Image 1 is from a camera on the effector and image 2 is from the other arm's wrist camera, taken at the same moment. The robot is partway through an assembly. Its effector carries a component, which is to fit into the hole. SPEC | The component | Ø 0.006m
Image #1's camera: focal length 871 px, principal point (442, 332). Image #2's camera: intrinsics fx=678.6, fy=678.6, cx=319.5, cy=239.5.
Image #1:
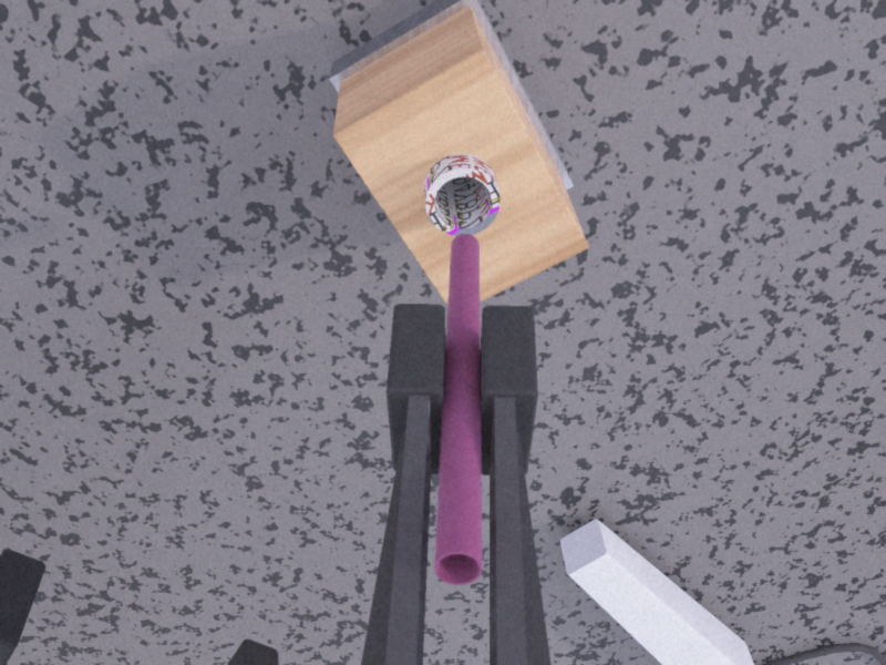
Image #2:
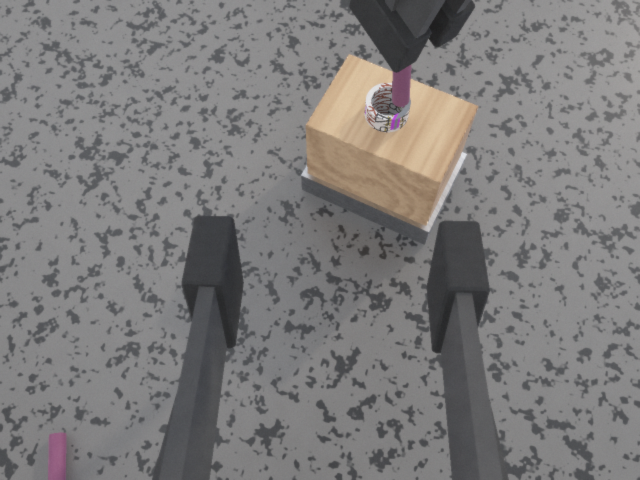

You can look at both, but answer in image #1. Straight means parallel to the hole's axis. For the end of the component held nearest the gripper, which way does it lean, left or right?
left
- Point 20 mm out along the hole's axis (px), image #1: (470, 248)
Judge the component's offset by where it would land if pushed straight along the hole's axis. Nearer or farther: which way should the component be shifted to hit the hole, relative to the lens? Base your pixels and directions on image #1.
Nearer
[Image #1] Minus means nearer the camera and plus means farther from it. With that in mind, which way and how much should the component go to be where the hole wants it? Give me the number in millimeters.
-6.0 mm
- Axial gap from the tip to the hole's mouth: 8.2 mm
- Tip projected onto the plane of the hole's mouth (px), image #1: (462, 228)
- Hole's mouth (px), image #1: (463, 203)
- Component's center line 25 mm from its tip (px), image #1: (463, 307)
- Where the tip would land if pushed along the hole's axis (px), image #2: (398, 113)
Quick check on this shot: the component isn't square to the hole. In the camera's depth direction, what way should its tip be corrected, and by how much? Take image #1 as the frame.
Toward the camera, 2°
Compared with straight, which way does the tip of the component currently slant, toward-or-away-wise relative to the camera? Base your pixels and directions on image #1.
Away from the camera
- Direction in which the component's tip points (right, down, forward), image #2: [0.09, 0.38, 0.92]
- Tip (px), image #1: (465, 246)
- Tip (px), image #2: (400, 99)
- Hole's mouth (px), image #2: (388, 101)
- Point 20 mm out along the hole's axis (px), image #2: (393, 65)
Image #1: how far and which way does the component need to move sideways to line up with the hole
1.0 mm right
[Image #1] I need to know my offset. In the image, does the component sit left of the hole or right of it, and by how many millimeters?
Left of it, 1.0 mm
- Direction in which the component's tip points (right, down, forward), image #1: [0.03, -0.54, 0.84]
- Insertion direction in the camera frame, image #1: [-0.05, -0.56, 0.82]
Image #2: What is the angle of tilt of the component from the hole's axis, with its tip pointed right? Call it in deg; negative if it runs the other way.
5
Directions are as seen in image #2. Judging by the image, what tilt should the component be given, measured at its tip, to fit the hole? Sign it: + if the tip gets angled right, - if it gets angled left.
-5°
